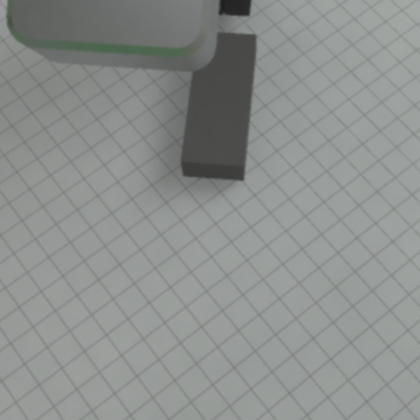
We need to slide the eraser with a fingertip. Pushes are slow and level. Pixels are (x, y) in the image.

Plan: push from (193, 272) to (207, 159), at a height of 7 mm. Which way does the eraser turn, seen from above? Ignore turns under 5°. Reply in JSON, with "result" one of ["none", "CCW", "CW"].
{"result": "none"}
